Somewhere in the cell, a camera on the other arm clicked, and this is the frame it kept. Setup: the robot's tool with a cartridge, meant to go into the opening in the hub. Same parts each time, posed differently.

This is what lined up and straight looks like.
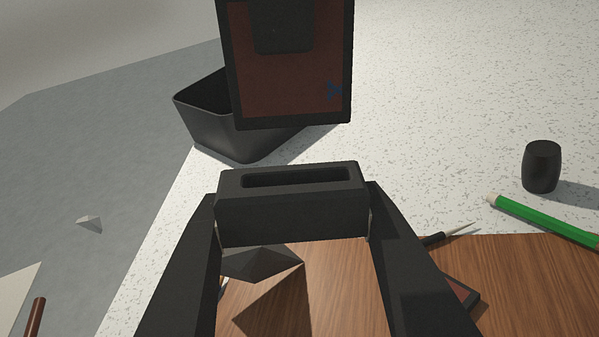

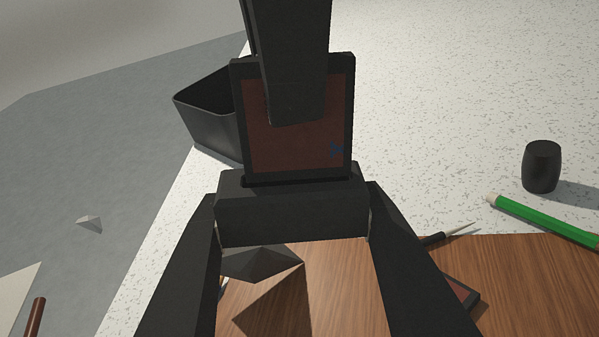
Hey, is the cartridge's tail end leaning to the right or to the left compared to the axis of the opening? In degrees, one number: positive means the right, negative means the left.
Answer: 0
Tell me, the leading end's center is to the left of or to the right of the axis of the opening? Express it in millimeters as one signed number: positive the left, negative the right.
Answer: -0.8
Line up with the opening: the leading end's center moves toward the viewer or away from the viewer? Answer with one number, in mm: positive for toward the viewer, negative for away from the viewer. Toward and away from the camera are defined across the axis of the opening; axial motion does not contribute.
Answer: 0.0
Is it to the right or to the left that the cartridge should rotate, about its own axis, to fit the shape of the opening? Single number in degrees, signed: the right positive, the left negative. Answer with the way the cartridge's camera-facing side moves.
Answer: 0
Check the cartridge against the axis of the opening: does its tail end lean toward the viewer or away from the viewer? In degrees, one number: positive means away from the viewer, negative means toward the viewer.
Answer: 0

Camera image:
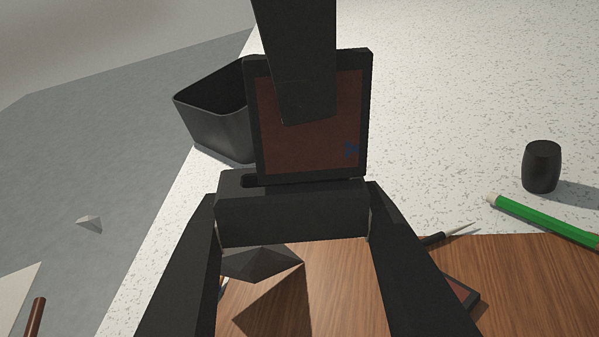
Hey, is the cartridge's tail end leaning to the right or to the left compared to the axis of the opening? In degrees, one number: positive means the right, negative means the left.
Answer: 0
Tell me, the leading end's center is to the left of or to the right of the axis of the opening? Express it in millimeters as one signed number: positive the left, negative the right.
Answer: -5.7
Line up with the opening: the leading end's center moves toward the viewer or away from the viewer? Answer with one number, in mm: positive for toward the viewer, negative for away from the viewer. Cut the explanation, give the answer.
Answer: -3.6
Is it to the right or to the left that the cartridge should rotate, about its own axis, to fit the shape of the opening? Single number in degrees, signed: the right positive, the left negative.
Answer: -1
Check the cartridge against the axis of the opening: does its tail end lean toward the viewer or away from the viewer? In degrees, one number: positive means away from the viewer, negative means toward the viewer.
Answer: 0

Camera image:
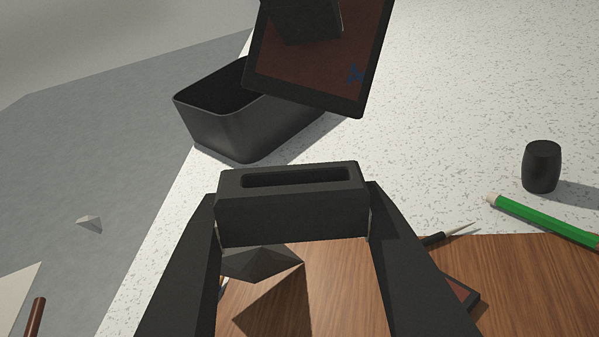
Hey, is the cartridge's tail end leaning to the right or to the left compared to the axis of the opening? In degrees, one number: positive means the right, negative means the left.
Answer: 18
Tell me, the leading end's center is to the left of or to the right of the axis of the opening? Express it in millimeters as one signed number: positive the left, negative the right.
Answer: -3.2
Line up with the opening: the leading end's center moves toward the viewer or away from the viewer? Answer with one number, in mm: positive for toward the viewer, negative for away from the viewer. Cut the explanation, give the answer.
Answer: -6.3
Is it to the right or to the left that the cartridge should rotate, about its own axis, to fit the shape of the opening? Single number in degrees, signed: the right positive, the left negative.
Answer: 1
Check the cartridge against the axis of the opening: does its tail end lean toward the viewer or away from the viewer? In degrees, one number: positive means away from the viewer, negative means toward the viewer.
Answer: 28

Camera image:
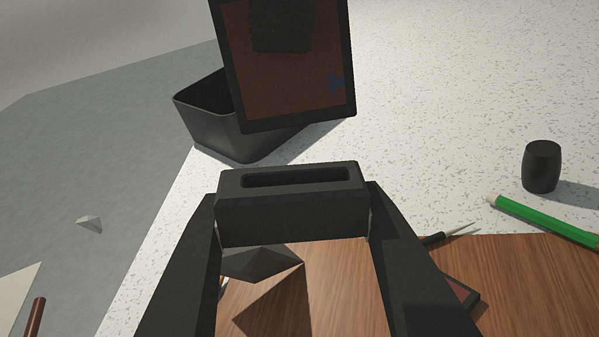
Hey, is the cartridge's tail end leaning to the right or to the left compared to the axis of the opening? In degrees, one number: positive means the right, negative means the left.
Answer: -6
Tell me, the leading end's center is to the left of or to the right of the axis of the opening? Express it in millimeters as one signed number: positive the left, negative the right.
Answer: -2.0
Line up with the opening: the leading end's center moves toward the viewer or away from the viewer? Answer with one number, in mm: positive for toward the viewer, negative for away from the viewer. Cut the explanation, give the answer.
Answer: -2.0
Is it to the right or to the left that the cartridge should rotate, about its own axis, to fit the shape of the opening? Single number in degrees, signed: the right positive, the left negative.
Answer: 0
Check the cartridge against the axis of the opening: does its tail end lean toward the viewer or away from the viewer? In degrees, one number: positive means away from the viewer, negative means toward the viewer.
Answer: 6

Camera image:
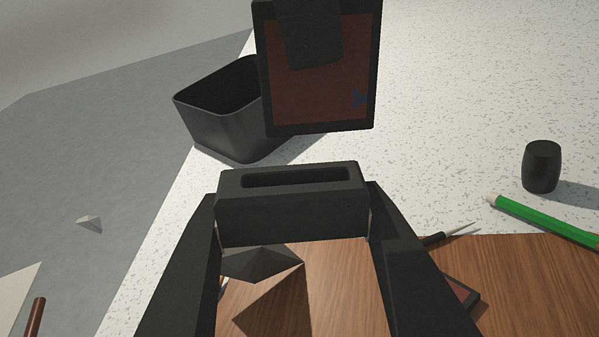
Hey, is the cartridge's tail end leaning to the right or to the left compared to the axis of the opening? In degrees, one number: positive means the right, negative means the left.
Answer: 0
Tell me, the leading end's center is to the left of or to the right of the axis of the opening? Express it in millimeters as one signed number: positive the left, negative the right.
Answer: -9.2
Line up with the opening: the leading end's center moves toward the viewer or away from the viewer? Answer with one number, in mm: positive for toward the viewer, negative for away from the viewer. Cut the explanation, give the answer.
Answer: 5.9
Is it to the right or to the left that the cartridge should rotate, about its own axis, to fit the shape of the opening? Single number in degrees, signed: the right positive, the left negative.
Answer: -1
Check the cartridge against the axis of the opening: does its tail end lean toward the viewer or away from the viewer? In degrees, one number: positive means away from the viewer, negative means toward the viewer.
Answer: -1

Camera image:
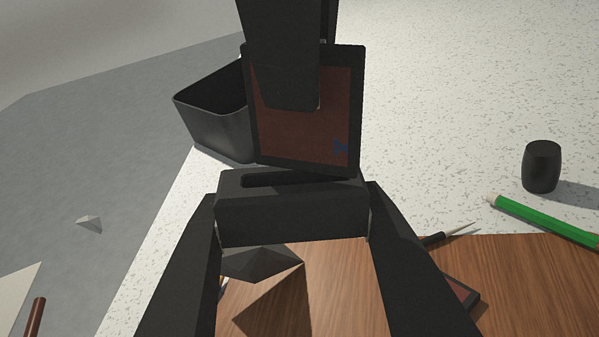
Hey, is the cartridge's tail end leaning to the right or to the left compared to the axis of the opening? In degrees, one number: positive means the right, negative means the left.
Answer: 0
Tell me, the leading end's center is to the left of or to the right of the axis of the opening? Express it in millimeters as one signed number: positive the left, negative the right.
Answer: -3.8
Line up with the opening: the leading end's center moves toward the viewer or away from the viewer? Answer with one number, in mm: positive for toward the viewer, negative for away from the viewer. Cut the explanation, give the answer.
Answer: 0.1
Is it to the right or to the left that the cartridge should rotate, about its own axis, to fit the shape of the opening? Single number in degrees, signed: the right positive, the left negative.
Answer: 23
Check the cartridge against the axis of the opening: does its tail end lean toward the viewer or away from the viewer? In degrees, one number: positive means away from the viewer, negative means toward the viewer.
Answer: 0

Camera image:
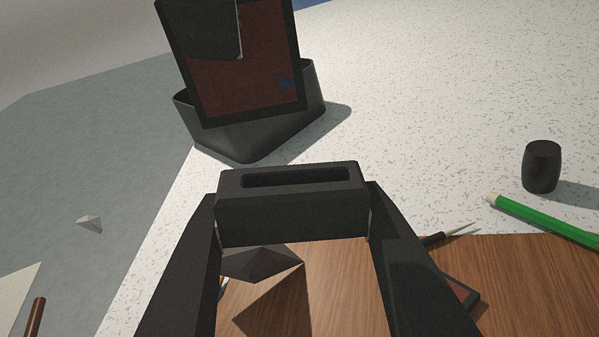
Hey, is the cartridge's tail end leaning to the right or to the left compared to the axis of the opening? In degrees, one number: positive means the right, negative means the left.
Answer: -6
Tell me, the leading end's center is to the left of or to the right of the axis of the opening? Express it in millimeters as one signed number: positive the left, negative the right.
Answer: 13.0
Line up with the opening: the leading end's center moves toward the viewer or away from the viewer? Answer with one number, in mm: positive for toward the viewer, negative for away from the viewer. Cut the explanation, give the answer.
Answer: 11.2
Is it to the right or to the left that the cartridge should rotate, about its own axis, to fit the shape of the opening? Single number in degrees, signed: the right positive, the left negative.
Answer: -2
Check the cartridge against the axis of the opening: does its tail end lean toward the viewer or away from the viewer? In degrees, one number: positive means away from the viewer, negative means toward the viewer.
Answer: -7
